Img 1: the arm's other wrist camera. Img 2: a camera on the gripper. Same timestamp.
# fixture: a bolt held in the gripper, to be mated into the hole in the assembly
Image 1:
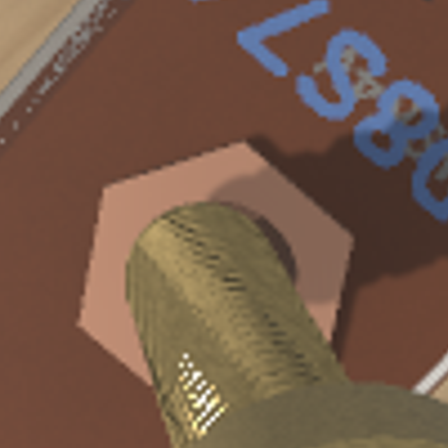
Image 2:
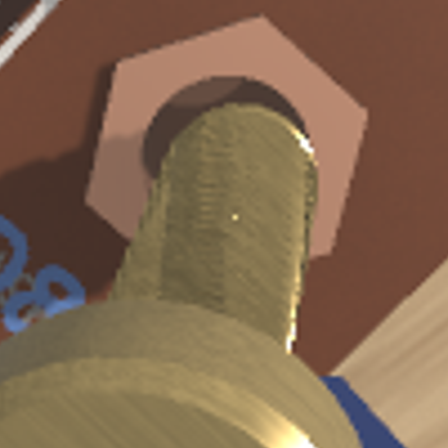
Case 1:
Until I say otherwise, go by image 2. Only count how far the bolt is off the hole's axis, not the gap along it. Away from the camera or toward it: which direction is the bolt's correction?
Toward the camera.
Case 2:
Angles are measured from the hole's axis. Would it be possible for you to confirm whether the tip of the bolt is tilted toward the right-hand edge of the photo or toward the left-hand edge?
It is tilted toward the right-hand edge.
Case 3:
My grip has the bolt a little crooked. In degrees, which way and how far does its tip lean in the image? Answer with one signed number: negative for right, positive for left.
-9°
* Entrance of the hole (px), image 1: (214, 282)
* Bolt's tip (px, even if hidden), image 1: (199, 274)
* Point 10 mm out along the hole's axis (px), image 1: (210, 309)
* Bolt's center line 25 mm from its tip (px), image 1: (230, 346)
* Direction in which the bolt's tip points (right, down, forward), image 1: [-0.12, -0.33, 0.93]
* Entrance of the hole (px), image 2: (225, 158)
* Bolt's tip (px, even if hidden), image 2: (241, 177)
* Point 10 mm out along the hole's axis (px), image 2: (233, 185)
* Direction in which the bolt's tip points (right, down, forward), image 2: [0.20, -0.35, 0.92]
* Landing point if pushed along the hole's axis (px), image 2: (239, 171)
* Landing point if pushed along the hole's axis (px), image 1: (200, 269)
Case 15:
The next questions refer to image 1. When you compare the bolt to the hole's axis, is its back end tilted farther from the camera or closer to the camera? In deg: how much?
2° closer
